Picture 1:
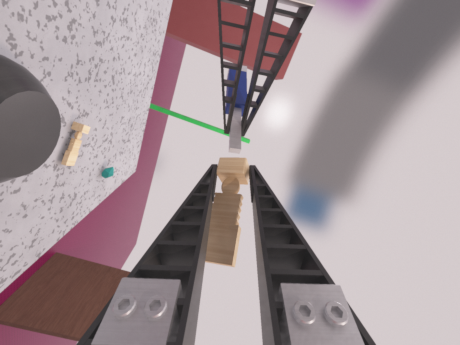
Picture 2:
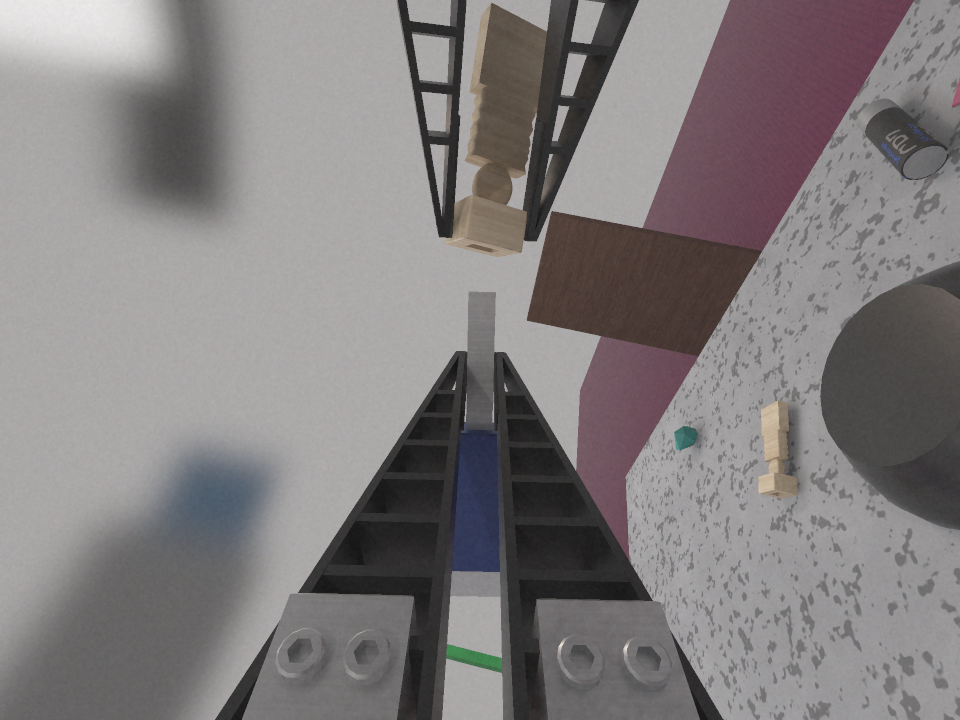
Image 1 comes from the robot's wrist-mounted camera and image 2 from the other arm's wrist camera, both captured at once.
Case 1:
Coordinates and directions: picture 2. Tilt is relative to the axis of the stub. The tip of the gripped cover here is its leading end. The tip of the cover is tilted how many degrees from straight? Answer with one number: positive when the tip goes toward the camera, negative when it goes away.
+5°
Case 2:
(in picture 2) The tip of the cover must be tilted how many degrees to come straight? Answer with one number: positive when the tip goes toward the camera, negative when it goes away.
-5°
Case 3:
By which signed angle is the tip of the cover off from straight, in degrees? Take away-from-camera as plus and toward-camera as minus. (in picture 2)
-5°
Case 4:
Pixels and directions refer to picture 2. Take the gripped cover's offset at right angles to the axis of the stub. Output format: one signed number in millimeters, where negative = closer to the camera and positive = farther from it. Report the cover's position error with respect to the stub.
-2.1
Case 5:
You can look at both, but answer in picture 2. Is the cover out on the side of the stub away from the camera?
No
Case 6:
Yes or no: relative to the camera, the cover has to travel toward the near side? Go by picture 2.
No
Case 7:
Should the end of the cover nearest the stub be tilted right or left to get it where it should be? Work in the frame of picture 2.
right
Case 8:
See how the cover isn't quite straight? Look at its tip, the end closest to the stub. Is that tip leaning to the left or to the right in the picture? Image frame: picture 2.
Left
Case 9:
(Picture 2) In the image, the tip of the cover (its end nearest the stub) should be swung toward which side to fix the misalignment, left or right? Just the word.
right
